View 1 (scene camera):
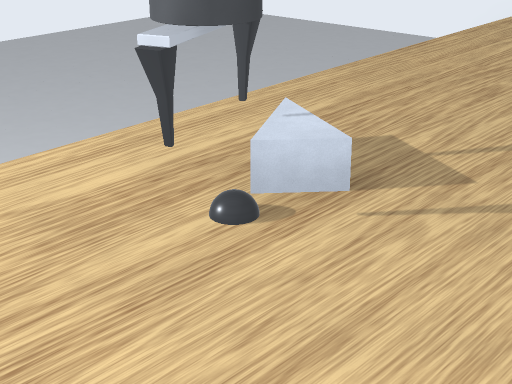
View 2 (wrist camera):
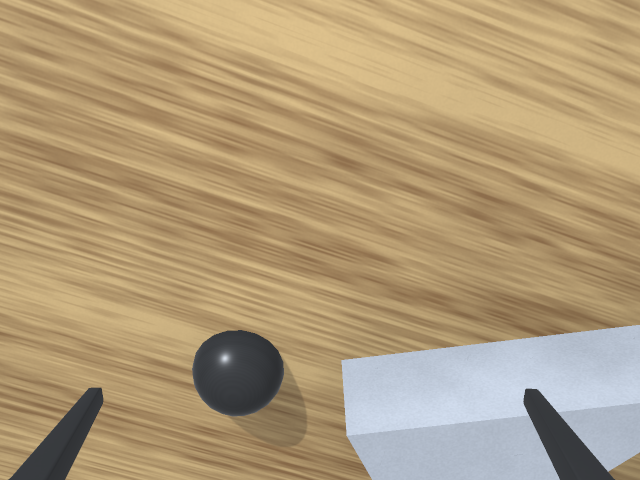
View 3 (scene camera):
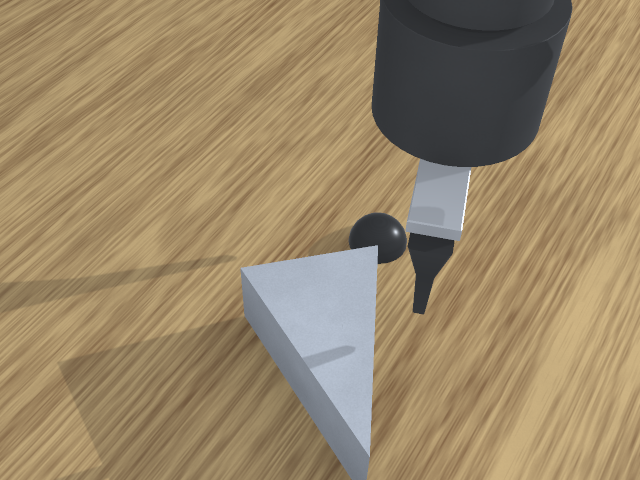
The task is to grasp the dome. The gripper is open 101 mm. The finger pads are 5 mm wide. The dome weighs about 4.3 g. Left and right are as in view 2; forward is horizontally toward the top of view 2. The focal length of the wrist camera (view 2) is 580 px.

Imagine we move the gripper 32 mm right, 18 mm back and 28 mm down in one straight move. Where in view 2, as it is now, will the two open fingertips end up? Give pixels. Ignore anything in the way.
(252, 383) and (593, 384)

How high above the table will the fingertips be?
20 mm

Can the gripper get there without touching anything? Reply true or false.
false

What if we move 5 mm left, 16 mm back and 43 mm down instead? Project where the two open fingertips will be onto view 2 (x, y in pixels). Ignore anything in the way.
(141, 348) and (458, 349)
